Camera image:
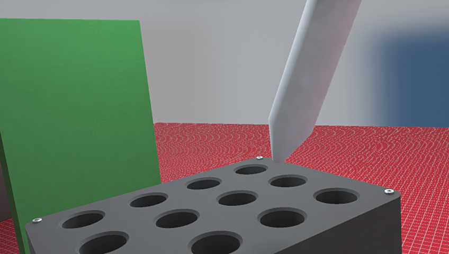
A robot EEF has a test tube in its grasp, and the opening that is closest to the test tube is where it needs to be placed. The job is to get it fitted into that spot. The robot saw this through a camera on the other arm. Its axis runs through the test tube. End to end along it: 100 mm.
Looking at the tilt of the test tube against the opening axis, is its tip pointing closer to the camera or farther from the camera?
farther

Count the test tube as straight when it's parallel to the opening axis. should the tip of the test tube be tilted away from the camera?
no

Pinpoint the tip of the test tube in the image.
(277, 161)

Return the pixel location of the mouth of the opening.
(281, 216)

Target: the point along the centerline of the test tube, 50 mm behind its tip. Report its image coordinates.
(320, 37)

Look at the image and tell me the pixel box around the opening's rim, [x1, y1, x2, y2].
[259, 208, 304, 226]

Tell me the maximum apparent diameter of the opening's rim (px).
45 px

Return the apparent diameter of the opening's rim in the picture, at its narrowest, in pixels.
18 px

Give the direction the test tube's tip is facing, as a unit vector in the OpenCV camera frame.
[-0.26, 0.90, 0.34]

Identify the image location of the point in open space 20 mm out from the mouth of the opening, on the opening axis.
(278, 169)

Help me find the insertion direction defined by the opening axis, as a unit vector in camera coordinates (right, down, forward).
[0.10, 0.98, 0.18]

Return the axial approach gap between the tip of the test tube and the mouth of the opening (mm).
24 mm

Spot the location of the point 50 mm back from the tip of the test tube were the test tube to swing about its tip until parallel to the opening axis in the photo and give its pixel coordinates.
(267, 32)

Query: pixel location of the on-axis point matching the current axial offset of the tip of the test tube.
(277, 161)

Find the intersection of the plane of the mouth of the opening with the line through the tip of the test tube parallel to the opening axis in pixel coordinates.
(281, 216)
